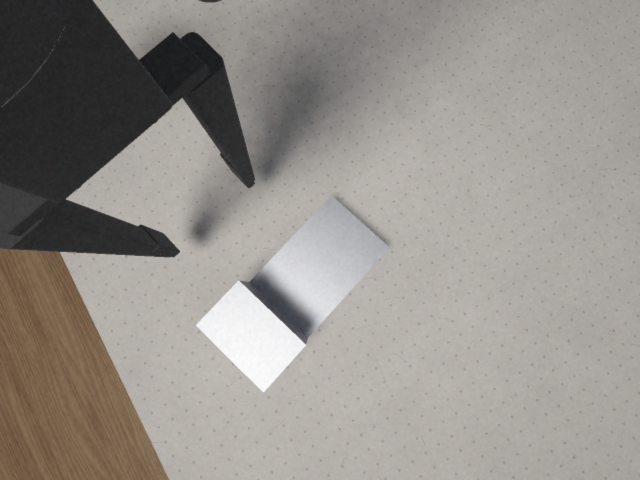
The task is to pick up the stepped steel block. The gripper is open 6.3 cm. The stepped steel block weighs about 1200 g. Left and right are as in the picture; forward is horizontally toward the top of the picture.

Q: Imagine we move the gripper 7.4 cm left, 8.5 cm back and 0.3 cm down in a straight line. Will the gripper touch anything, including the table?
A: No.
